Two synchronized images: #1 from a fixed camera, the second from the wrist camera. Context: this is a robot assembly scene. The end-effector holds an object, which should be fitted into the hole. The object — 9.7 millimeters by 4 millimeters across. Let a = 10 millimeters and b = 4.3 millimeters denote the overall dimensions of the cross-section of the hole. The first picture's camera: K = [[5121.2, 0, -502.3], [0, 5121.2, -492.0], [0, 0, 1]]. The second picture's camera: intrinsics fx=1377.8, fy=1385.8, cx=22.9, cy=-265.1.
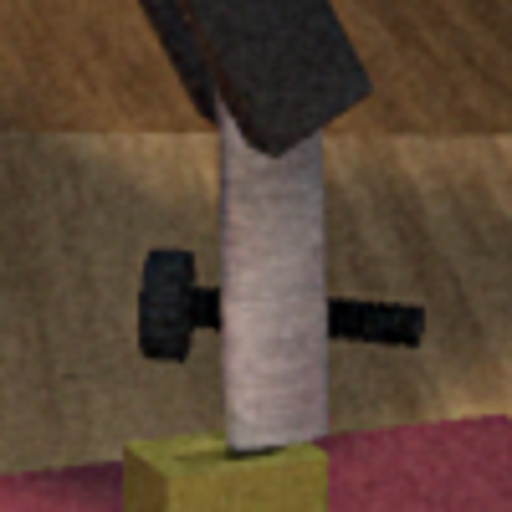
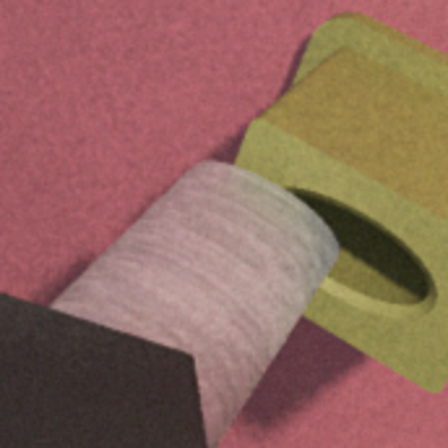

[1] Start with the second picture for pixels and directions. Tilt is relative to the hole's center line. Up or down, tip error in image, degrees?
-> Up 1.7°
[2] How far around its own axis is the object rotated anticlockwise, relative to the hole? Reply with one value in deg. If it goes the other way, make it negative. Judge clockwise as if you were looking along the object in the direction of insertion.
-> -1.2
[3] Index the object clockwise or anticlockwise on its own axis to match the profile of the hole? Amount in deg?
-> 1.2 degrees anticlockwise
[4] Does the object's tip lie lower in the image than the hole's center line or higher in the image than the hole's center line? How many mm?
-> 1.6 mm higher
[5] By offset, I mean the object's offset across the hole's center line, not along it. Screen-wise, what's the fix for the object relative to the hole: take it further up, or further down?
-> Take it further down on the screen.
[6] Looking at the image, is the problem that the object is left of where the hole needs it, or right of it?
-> It's left of it.
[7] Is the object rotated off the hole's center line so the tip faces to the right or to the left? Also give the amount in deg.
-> 1.3 degrees left
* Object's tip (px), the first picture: [277, 439]
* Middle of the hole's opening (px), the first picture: [225, 450]
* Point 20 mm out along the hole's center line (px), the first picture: [228, 225]
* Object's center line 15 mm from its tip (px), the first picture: [273, 271]
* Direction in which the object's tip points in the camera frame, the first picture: [0.04, 0.99, 0.14]
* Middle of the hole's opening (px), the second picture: [343, 251]
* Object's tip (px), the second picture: [263, 210]
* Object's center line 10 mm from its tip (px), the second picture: [206, 280]
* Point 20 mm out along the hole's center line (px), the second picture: [222, 412]
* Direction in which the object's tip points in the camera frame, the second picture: [0.46, -0.06, 0.89]
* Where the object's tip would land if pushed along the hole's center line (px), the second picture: [265, 209]
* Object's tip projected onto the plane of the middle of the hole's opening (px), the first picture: [277, 443]
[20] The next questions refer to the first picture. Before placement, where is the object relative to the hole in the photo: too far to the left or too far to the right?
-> It's too far to the right.
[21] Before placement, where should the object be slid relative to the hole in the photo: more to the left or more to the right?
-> It should be slid more to the left.
